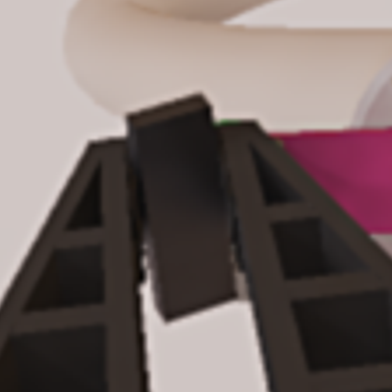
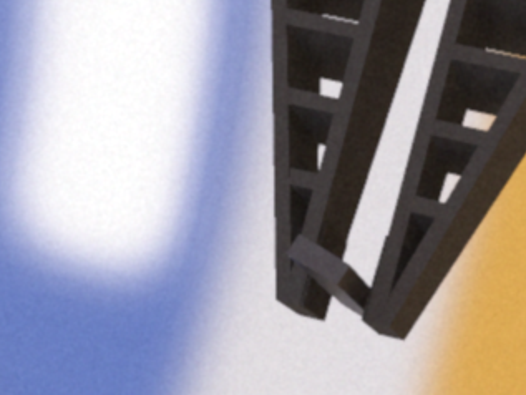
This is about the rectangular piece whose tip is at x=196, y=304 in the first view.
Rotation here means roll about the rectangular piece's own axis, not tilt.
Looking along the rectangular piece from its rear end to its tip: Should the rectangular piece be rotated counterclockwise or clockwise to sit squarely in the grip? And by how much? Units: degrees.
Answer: Clockwise, 18°
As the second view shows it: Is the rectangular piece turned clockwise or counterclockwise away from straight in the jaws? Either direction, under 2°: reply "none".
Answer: Clockwise
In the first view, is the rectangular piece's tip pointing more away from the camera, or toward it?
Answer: Away
